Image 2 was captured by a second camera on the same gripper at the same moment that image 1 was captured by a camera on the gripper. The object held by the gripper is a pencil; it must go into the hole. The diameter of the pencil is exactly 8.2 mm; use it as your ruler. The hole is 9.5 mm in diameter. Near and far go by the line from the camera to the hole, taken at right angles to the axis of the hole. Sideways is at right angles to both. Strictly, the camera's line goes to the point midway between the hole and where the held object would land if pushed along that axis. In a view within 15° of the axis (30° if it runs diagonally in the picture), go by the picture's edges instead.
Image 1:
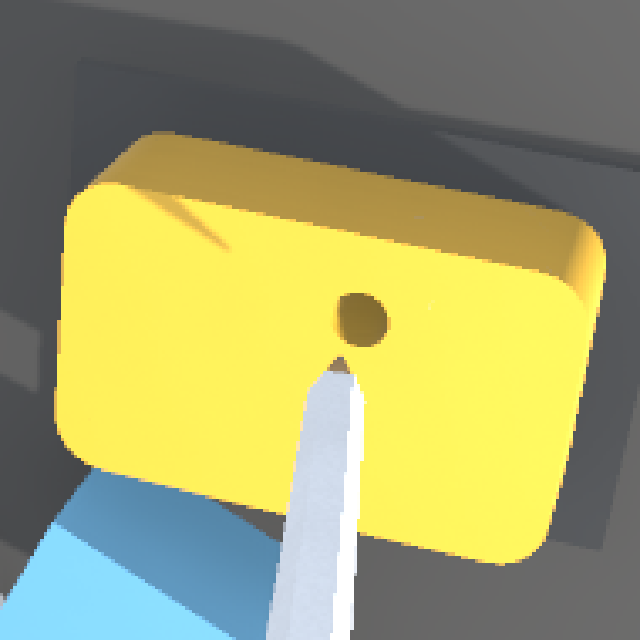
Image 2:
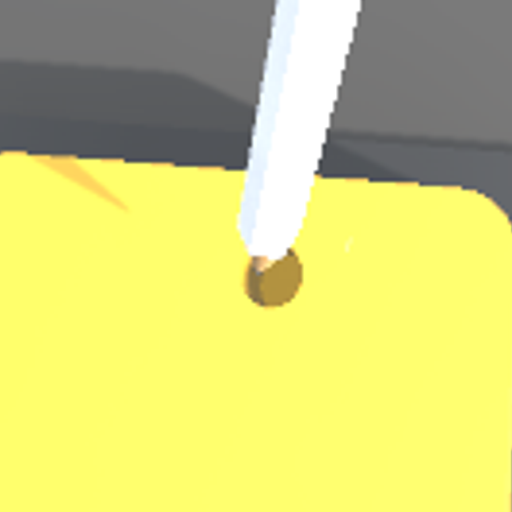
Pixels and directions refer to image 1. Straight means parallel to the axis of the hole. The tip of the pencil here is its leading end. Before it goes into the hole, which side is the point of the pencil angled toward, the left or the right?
It's angled toward the left.

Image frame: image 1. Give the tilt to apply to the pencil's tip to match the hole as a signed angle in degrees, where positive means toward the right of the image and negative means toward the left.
+6°

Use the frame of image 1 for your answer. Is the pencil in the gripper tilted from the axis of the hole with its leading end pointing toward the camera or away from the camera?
Away

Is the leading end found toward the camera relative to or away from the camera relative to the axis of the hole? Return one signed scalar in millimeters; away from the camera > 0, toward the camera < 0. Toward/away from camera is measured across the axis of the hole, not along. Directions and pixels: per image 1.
0.7
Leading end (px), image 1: (340, 358)
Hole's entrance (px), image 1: (359, 320)
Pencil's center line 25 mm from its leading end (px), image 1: (334, 408)
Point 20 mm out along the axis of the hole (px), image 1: (327, 376)
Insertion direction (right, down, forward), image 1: [0.28, -0.36, 0.89]
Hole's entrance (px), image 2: (271, 274)
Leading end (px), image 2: (258, 271)
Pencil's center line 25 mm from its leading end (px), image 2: (270, 216)
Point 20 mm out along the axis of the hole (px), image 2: (250, 260)
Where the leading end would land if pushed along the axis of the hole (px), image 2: (270, 279)
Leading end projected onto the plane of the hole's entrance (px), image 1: (359, 324)
